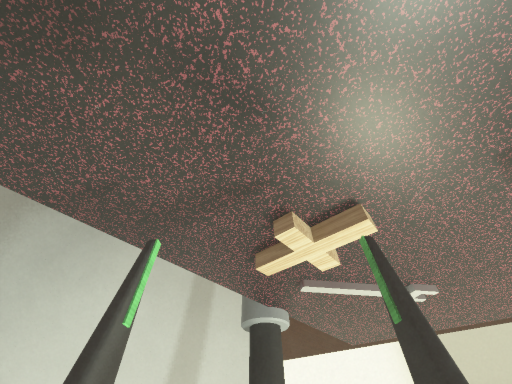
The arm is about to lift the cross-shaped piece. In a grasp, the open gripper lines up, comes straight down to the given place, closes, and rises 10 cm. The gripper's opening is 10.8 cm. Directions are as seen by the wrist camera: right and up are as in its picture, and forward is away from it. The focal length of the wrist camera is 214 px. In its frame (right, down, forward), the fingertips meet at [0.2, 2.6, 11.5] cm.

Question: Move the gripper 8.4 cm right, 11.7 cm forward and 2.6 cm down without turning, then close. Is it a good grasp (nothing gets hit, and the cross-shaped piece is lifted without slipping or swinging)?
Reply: Yes.

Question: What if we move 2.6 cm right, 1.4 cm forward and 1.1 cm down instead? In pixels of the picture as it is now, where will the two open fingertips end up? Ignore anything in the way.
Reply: [213, 254] and [393, 251]

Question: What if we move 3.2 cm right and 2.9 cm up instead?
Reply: [218, 188] and [419, 183]

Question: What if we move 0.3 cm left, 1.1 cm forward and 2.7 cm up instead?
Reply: [162, 192] and [345, 188]

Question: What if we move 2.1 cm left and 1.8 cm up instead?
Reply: [121, 207] and [321, 203]
